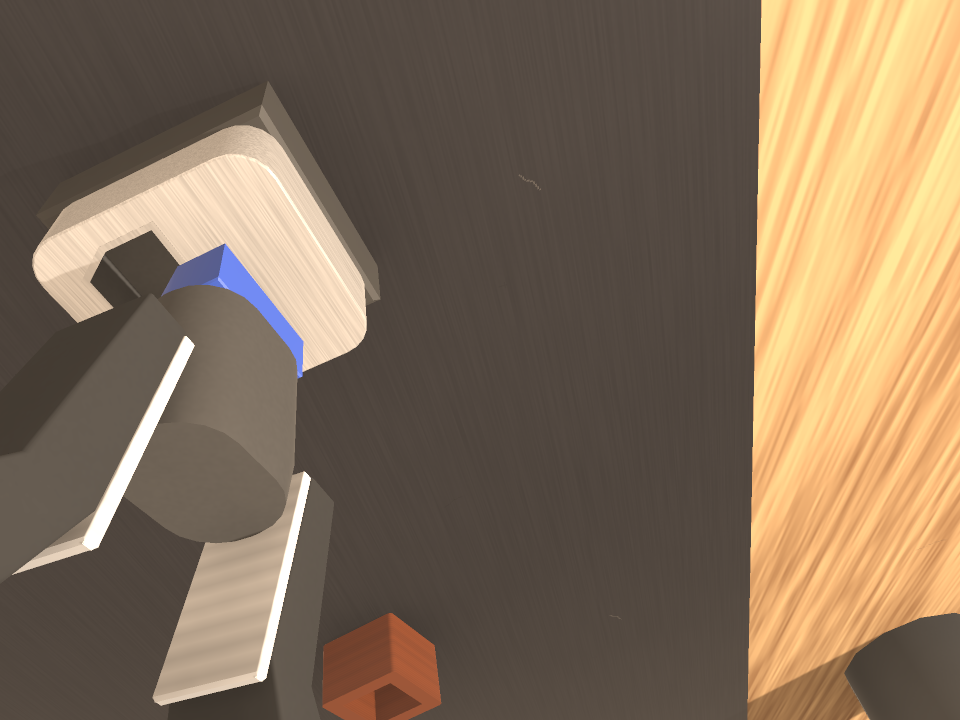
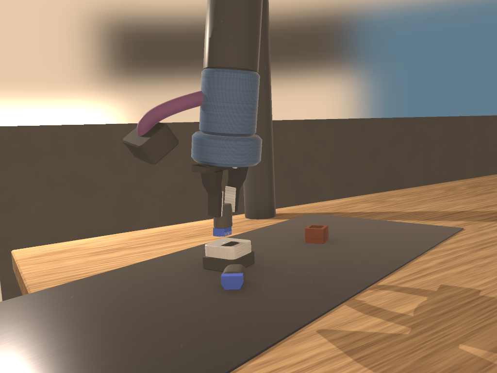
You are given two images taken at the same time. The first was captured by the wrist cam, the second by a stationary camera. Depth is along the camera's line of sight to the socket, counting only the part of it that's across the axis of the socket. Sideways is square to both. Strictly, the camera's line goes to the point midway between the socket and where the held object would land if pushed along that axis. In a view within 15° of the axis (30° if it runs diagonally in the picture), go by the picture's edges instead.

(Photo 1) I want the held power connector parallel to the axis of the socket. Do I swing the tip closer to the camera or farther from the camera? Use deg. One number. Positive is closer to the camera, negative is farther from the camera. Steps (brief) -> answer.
If it were straight, the held power connector would be seen about 34° from end-on
It's seen about 36° from end-on
Its back end leans 36 - 34 = 2° farther from the camera, so its tip points closer to the camera
Answer: -2
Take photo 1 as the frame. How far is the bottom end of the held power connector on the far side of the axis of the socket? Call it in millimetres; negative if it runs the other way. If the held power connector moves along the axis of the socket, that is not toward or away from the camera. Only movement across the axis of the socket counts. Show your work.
Photo 1: tip at [229, 311], socket at [157, 299]
Photo 2: tip at [223, 235], socket at [231, 244]
Let g be the gap along the axis, d the offset away from photo 1's camera, and s the offset to the right in photo 1
s ≈ 9.8 mm
In photo 1 it looks -1.6 mm out along the axis: 0.57 g + 0.82 d - 0.06 s = -1.6
In photo 2 it looks 9.8 mm out along the axis: 0.97 g + 0.03 d + 0.24 s = 9.8
Solving: g = 7.9 mm, d = -6.7 mm
Answer: -6.7
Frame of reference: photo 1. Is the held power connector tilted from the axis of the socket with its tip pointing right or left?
Left
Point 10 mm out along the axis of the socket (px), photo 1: [143, 337]
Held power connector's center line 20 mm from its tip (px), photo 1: [213, 407]
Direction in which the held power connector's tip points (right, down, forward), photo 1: [-0.17, -0.63, 0.75]
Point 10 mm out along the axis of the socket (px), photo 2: [230, 234]
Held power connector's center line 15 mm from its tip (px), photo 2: [223, 220]
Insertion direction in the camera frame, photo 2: [0.05, 0.99, 0.11]
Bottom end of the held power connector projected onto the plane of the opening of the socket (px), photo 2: [223, 242]
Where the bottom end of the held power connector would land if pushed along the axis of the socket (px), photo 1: [235, 283]
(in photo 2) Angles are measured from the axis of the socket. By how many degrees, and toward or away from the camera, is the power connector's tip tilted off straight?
2 degrees, toward the camera.
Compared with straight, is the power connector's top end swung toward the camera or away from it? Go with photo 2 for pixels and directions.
The top end is swung away from the camera.
